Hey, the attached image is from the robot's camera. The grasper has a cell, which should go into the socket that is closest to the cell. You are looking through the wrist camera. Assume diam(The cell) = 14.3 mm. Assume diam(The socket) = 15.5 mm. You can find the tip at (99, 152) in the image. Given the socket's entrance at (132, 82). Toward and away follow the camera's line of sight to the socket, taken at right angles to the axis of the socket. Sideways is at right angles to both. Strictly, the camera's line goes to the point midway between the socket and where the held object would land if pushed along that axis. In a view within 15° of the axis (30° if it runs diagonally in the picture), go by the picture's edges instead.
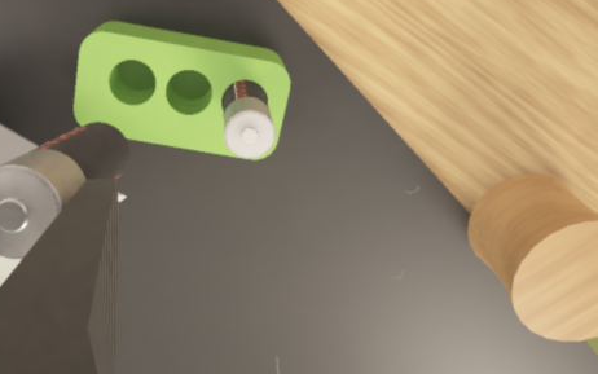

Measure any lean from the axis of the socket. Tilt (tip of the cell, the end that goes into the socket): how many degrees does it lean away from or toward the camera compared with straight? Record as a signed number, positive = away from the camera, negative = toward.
9°
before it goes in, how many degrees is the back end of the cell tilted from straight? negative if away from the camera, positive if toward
+9°
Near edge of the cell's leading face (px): (114, 125)
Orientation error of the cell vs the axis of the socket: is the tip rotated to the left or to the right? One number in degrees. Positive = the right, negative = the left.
8
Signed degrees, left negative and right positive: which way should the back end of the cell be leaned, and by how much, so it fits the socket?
+8°
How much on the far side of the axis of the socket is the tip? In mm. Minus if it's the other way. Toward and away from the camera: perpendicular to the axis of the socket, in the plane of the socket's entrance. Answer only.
0.3
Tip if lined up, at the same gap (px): (97, 149)
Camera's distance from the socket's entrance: 19.3 cm
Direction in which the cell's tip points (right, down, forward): [0.05, -0.16, 0.99]
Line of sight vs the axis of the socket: 17°
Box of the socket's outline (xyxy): [108, 59, 156, 105]
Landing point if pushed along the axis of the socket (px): (134, 84)
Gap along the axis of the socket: 60.1 mm
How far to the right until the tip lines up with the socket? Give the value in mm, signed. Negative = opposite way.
-0.8
